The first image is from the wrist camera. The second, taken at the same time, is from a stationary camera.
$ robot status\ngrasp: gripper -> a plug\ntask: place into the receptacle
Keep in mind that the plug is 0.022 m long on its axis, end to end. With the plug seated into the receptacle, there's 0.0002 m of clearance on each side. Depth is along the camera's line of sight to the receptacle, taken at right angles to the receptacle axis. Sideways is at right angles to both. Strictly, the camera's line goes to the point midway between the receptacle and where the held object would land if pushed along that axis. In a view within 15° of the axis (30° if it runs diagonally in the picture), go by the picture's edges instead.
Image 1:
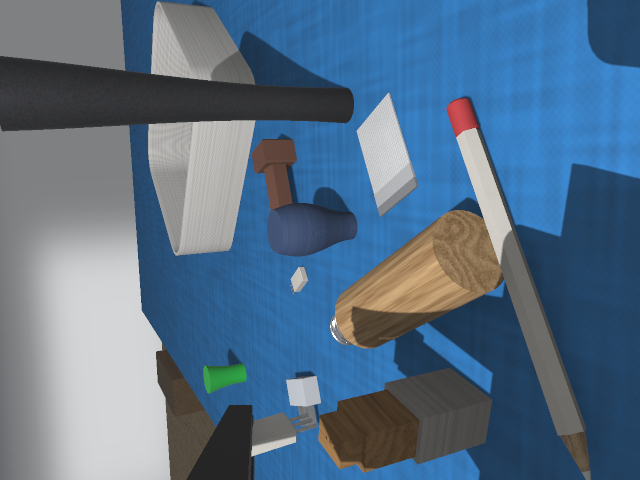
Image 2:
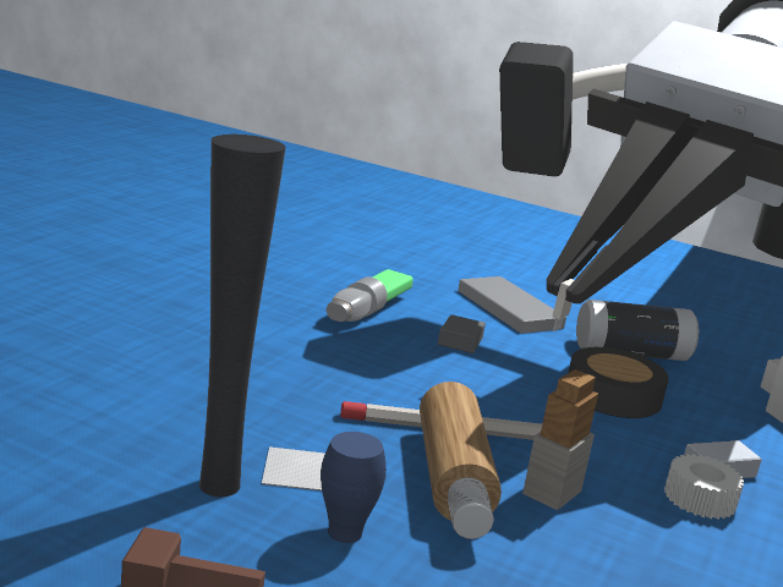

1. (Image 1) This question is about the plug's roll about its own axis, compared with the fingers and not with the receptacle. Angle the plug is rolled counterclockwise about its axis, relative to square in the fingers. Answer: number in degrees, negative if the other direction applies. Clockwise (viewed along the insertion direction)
0

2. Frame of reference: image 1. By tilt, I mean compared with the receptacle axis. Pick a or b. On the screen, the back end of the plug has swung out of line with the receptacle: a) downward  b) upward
a

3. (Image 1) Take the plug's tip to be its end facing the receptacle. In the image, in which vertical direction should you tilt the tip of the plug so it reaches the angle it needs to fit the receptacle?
Down

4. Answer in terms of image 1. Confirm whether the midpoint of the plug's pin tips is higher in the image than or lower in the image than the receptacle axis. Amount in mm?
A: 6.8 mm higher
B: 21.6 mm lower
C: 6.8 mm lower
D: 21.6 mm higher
A

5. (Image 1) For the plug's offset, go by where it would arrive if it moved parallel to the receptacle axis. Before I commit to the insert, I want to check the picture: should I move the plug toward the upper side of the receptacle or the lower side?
Move it toward the lower side in the picture.

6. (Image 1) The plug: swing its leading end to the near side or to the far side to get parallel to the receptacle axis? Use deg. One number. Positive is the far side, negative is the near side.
2

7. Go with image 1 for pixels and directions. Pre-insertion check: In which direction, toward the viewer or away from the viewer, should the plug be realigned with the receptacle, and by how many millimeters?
Away from the viewer, 20.0 mm
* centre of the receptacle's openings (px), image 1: (329, 441)
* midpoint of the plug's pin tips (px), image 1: (311, 420)
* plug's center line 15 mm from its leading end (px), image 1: (259, 436)
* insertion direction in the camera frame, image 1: [0.90, -0.08, 0.44]
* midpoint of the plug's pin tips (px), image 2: (556, 329)
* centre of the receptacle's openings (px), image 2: (577, 378)
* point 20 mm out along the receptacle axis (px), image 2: (587, 333)
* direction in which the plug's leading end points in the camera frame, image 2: [-0.18, 0.91, 0.38]
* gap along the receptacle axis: 12.2 mm
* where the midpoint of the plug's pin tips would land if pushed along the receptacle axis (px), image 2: (551, 355)
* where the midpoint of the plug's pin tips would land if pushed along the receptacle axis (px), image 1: (351, 410)

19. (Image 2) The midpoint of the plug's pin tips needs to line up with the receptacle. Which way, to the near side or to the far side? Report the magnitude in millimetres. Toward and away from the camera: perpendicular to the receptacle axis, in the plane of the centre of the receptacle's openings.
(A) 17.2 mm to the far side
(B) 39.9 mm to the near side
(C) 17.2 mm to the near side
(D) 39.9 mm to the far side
C
